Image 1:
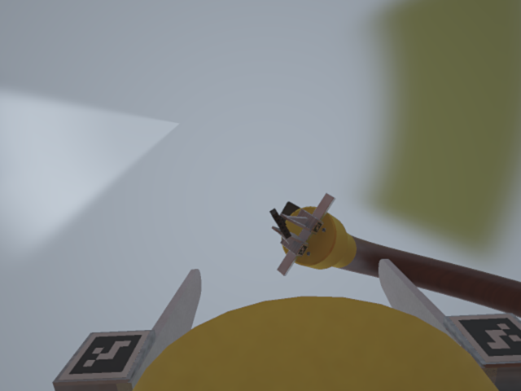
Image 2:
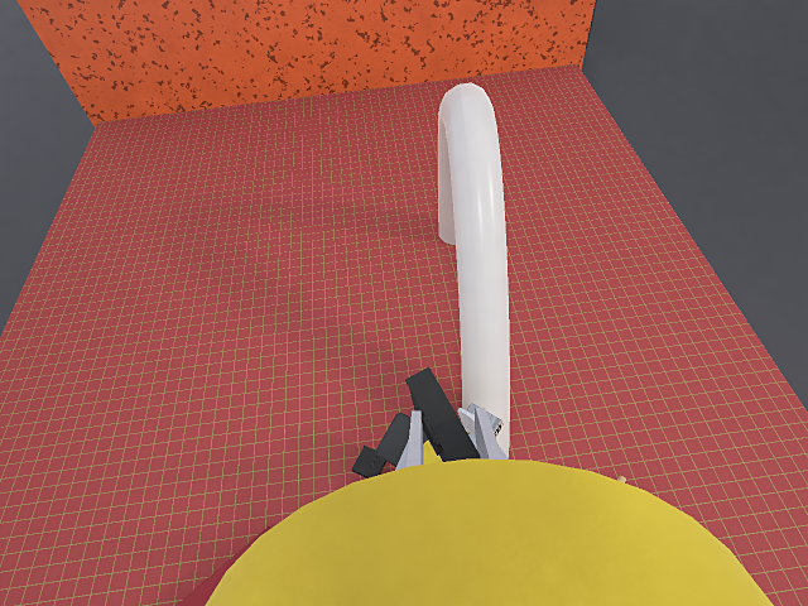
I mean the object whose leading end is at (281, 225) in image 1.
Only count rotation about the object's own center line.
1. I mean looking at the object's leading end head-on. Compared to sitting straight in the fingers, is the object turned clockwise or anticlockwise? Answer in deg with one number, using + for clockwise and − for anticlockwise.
26

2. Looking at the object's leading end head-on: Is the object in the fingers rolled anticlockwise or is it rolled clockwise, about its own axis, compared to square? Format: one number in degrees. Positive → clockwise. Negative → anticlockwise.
26

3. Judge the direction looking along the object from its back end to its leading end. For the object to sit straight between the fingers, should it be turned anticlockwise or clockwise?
clockwise
